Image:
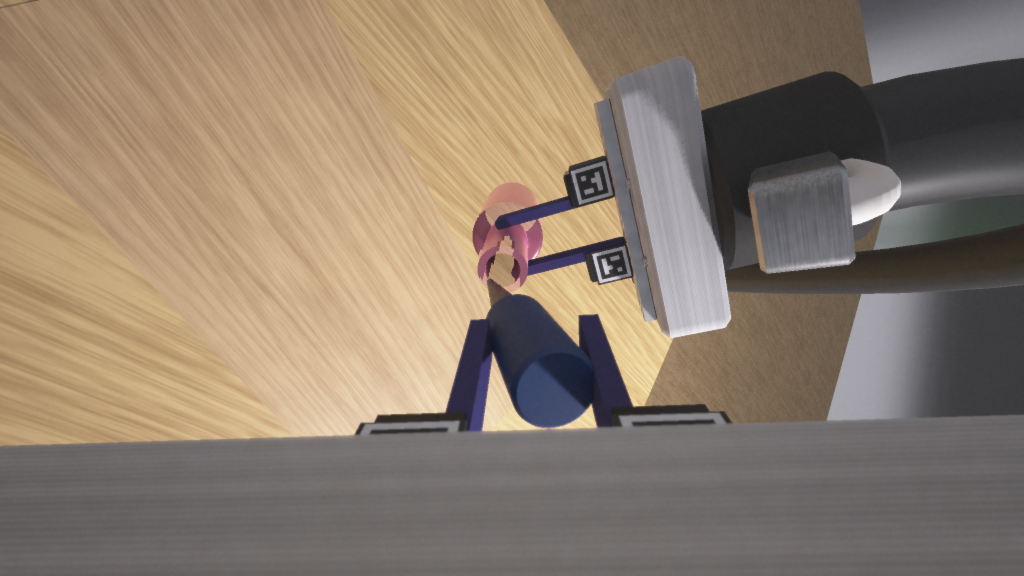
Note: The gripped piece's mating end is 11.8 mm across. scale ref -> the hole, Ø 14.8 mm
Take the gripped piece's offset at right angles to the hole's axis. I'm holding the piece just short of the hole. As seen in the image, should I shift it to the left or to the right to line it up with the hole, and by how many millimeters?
To the right, 4.2 mm
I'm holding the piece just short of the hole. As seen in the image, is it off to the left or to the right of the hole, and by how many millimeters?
To the left, 4.2 mm
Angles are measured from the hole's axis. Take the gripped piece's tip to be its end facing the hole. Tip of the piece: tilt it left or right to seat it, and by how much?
Right by 11°
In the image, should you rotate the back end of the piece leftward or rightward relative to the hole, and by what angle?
Leftward, 11°
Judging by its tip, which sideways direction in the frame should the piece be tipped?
Right
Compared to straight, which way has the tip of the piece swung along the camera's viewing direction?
Away from the camera
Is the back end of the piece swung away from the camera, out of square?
No
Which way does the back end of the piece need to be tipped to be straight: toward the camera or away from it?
The back end needs to be tipped away from the camera.
